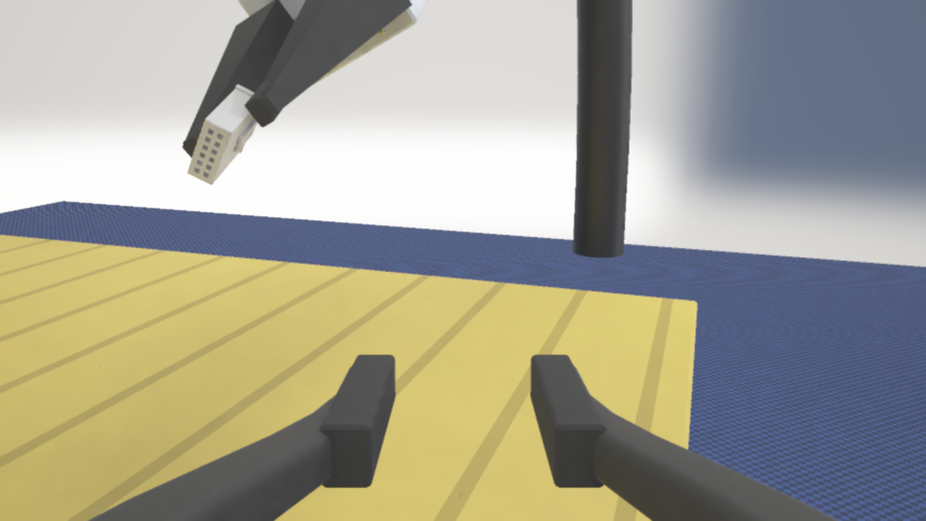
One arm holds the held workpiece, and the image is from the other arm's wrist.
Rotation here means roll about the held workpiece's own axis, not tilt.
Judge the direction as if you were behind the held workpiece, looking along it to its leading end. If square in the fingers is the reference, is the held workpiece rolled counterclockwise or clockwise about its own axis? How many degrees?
Clockwise, 31°
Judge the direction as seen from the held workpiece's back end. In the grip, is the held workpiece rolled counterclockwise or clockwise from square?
Clockwise
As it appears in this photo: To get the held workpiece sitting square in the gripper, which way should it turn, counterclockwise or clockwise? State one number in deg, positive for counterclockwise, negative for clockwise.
-31
